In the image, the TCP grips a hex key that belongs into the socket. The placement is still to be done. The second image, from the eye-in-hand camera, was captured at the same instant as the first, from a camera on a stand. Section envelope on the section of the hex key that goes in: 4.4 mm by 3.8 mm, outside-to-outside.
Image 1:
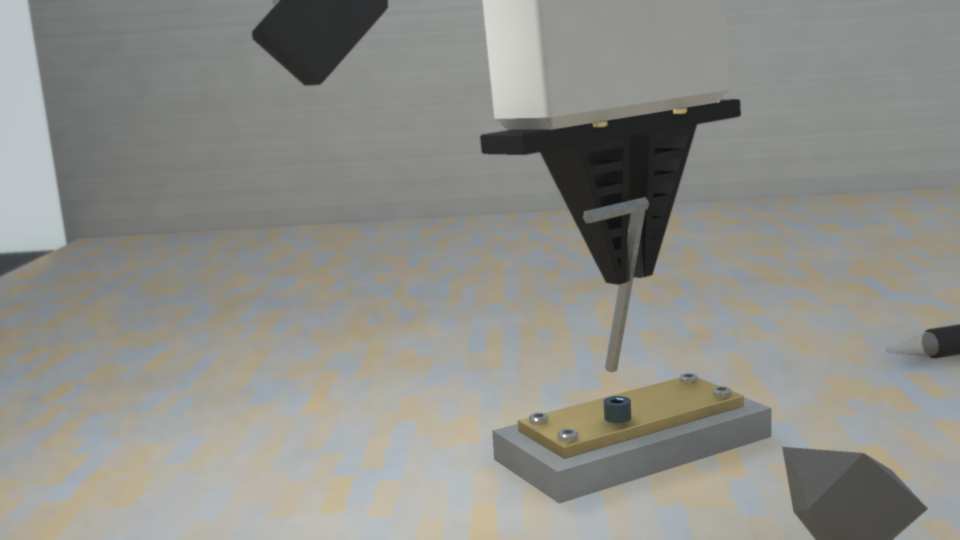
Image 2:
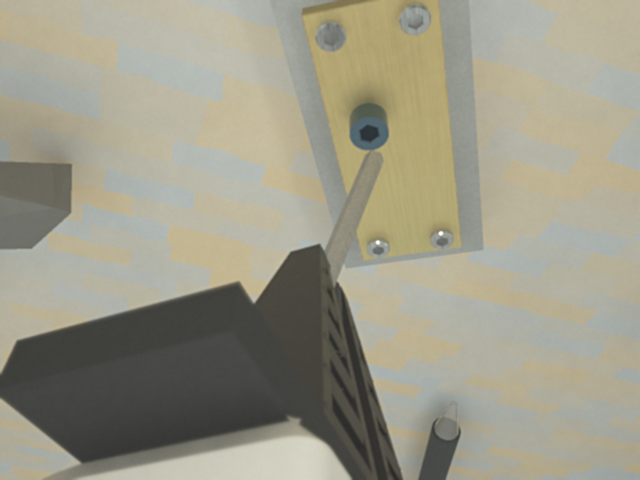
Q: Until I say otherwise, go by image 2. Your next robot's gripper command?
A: Swing the hex key's back end 17° right and 3° closer to the camera, pivoting on its tip. Twist it 7° clockwise, as seen from its back end. Shift the hex key 1.1 mm left and 1.4 mm farther from the camera. Then push it straight in.
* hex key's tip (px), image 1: (610, 369)
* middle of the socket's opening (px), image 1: (617, 400)
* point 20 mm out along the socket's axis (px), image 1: (615, 345)
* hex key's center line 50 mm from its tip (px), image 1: (633, 239)
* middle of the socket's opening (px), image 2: (369, 134)
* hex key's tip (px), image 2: (375, 156)
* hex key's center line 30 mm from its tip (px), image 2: (335, 252)
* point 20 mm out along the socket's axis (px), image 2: (371, 185)
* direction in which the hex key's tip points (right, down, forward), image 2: [0.31, -0.70, 0.64]
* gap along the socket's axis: 11.4 mm
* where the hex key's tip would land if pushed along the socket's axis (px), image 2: (373, 129)
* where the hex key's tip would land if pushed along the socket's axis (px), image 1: (612, 400)

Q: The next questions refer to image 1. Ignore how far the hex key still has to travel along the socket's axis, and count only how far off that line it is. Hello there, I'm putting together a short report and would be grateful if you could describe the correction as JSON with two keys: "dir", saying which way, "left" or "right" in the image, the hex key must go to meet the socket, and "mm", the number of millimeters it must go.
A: {"dir": "right", "mm": 1.7}

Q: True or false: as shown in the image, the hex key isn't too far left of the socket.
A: False
